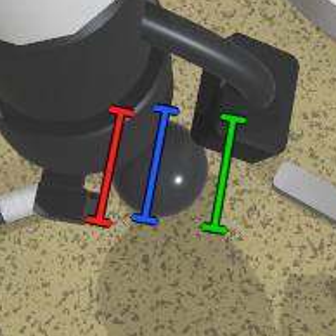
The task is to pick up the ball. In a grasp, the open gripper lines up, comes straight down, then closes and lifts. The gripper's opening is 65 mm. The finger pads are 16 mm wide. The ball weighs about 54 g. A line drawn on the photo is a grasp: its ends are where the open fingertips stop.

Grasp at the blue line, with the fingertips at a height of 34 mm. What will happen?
It's held firmly, and lifts cleanly.
